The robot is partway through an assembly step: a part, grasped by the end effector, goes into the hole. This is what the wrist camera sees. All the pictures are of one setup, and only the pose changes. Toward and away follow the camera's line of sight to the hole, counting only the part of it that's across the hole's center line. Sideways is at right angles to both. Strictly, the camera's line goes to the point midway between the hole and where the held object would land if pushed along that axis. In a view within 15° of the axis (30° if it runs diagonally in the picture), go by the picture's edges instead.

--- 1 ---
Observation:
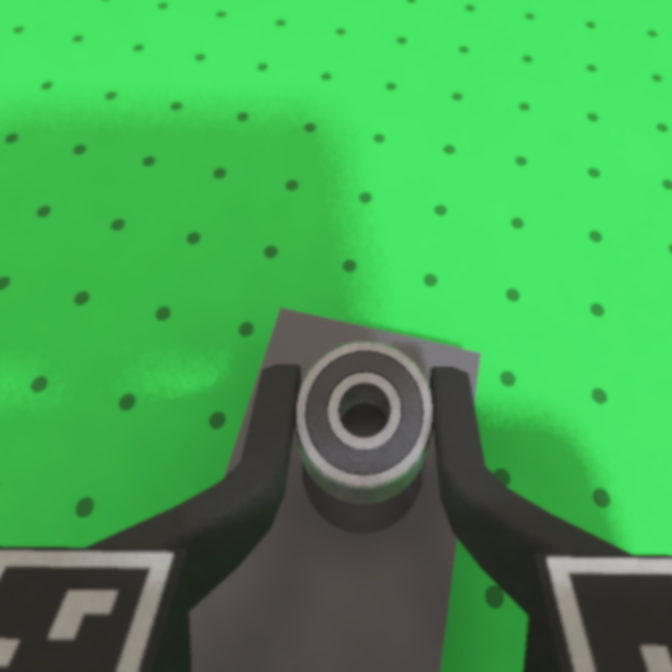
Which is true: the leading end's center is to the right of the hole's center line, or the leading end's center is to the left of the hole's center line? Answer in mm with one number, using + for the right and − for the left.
0.0

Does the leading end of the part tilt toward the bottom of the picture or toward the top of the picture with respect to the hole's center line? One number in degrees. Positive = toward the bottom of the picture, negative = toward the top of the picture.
0

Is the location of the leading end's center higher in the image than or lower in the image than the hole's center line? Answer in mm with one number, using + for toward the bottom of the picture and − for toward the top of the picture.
-0.1
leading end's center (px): (364, 429)

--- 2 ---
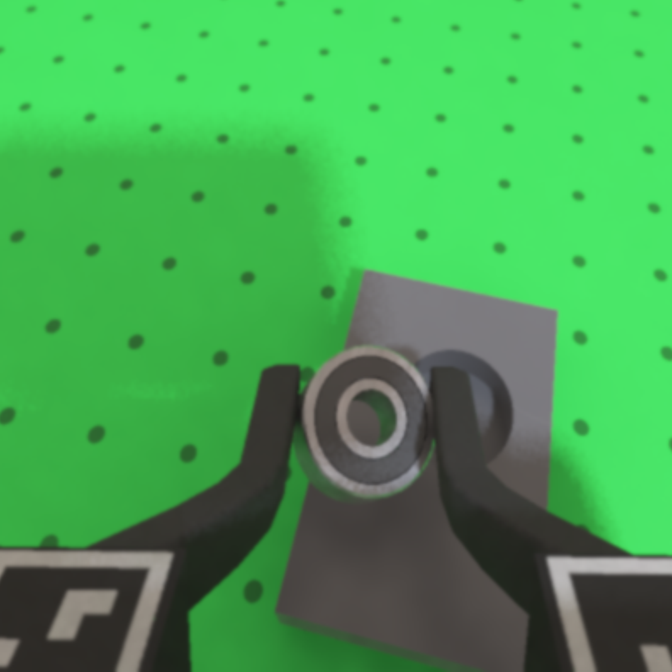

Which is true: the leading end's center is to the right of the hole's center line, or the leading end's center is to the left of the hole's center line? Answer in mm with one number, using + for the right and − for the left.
-13.7

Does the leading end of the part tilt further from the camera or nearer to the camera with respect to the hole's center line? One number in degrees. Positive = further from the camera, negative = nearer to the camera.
6

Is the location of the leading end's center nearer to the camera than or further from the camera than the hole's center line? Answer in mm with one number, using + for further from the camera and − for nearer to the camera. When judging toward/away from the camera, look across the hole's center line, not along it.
-10.4
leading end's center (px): (356, 427)

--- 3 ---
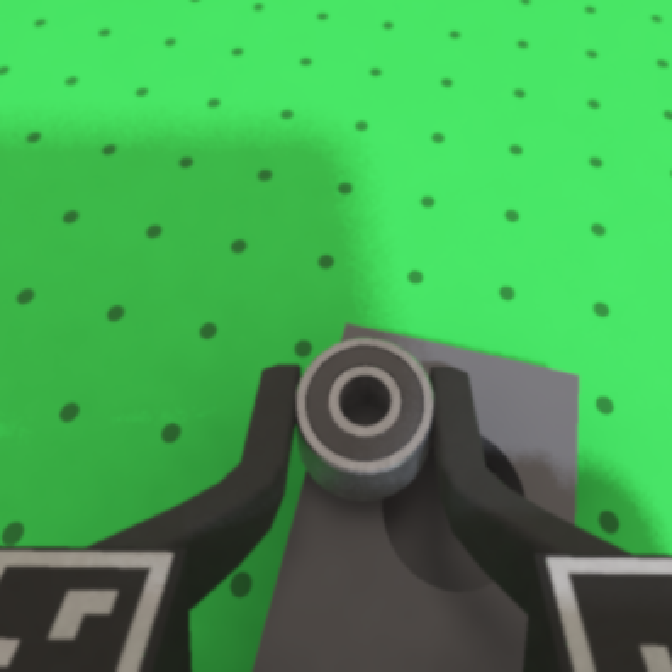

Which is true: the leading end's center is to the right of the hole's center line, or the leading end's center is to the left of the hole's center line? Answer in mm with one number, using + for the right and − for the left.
-13.1

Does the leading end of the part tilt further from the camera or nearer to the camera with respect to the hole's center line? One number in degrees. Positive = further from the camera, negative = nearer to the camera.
-7

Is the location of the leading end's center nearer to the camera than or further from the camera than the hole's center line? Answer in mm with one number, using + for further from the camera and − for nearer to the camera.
6.0
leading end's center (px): (363, 429)

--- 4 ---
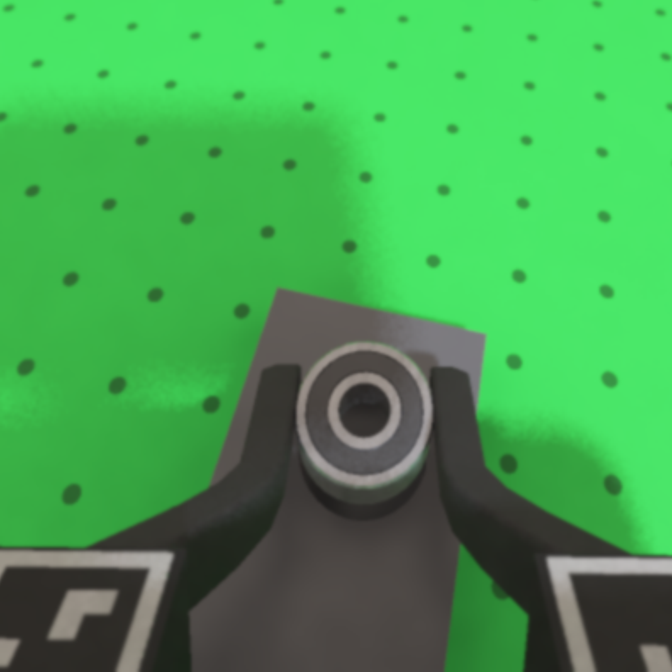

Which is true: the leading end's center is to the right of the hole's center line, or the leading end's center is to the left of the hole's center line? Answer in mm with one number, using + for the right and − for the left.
0.0

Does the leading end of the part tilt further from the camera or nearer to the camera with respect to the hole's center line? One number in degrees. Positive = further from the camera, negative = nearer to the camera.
0

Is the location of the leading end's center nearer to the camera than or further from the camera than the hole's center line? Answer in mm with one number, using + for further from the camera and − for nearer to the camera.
0.0
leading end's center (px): (364, 429)

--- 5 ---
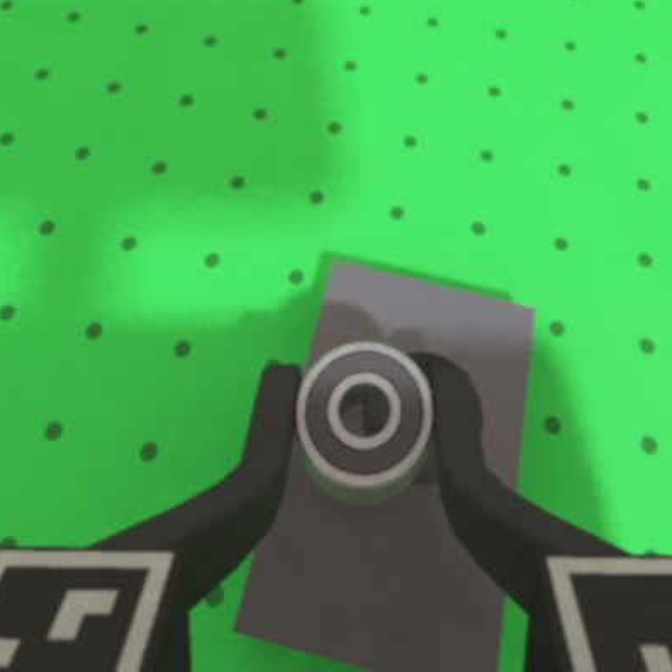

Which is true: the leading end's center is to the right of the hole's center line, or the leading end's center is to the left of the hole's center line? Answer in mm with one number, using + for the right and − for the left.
-9.1

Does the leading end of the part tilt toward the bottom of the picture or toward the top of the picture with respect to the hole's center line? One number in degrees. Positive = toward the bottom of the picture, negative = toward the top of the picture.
9

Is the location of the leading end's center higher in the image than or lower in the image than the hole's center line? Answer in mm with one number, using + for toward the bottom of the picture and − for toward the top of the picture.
3.7
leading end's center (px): (364, 429)

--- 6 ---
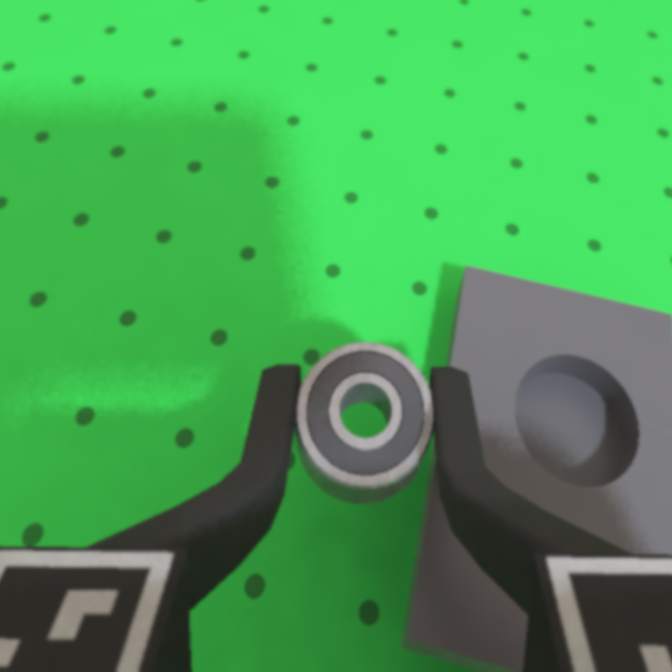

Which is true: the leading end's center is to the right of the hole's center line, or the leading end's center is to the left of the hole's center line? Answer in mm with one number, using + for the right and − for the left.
-24.9

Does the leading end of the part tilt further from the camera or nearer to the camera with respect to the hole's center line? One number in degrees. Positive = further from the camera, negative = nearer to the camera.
0

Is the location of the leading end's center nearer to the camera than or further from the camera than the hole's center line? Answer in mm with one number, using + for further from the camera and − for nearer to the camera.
-20.5
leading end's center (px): (362, 429)

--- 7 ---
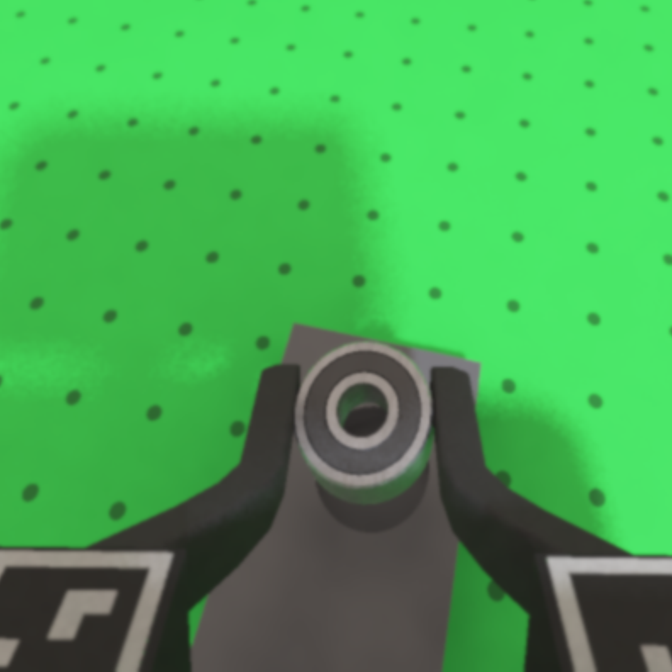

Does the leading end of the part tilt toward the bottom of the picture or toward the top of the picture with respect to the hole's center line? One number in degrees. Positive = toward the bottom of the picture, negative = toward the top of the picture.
0

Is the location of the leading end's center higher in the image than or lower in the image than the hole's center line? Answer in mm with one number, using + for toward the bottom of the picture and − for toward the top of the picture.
1.9
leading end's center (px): (367, 429)

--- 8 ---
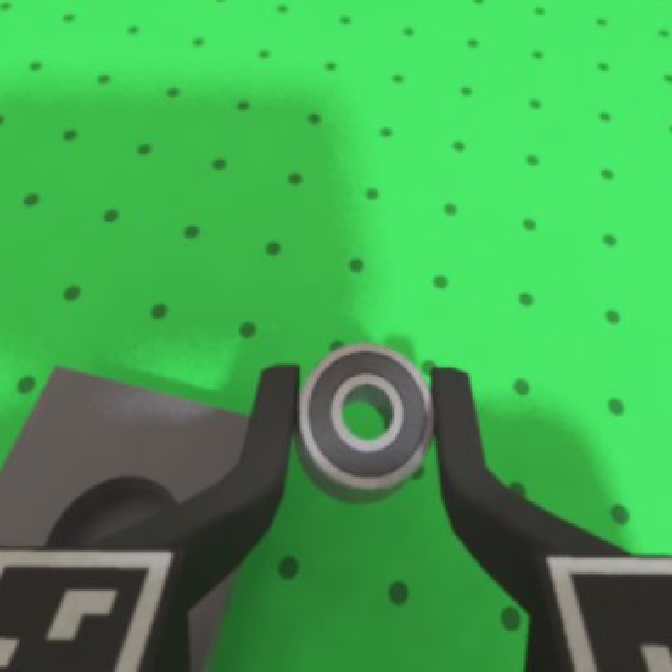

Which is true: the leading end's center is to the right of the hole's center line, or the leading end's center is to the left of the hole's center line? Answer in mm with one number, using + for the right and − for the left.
30.8

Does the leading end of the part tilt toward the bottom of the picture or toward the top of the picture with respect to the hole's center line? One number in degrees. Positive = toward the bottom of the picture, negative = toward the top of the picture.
-1

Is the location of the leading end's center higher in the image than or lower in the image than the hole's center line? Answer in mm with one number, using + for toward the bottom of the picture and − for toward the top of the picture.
-13.4
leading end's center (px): (359, 428)
